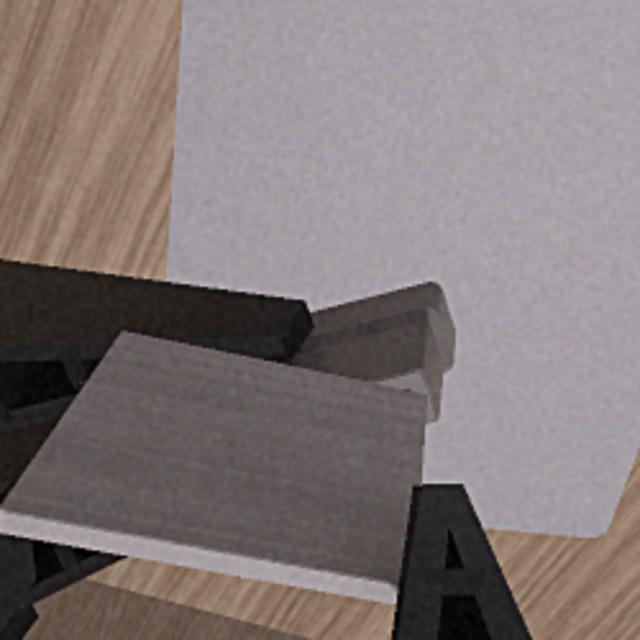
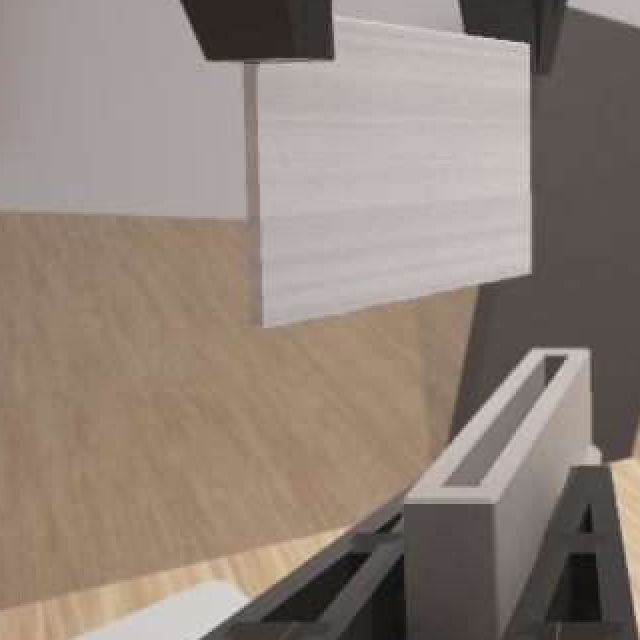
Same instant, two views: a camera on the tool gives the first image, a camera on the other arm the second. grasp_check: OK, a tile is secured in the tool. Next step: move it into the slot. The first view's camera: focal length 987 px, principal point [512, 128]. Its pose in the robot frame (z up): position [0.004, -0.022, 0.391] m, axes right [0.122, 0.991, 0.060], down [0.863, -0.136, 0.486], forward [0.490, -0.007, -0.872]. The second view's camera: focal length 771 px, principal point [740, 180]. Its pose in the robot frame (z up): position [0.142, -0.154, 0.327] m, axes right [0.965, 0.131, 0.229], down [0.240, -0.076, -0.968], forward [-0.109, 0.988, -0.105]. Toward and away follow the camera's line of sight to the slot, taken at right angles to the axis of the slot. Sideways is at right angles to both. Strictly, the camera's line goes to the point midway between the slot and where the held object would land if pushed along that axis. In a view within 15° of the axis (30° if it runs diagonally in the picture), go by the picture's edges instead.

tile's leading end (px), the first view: [276, 371]
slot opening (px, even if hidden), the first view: [279, 433]
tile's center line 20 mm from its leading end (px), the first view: [243, 463]
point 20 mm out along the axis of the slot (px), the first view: [246, 522]
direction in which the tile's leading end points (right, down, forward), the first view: [-0.05, -0.28, 0.96]
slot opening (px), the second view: [517, 405]
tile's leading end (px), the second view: [413, 296]
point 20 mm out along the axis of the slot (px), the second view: [513, 249]
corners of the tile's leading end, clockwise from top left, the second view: [250, 327], [518, 272], [530, 274], [263, 330]
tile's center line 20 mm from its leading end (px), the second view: [411, 147]
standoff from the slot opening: 12.2 mm
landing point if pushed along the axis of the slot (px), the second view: [416, 384]
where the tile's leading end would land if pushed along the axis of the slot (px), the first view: [294, 327]
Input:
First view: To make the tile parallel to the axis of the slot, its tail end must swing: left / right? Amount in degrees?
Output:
1.7° left
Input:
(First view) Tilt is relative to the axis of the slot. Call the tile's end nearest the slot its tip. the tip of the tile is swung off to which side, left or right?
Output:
left
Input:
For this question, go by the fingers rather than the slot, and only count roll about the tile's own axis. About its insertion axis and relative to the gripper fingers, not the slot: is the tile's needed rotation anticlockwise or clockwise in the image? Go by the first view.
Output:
anticlockwise
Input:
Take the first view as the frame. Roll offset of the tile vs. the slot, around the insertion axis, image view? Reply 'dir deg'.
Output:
cw 30.0
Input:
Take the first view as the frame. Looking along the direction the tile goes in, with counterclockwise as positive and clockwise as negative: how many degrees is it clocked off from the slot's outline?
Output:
-30.0°
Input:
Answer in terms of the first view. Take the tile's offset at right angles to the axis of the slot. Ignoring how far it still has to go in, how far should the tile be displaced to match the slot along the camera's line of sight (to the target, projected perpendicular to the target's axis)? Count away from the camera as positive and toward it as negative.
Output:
+17.3 mm
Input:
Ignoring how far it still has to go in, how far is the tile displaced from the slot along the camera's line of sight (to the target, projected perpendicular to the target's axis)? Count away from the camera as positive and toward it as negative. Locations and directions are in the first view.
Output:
-17.3 mm
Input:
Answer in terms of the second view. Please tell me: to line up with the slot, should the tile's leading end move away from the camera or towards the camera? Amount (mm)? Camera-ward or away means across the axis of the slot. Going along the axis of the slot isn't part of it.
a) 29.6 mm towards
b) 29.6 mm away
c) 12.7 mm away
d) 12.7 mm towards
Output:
d
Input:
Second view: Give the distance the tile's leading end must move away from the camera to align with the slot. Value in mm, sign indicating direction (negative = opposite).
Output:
-12.7
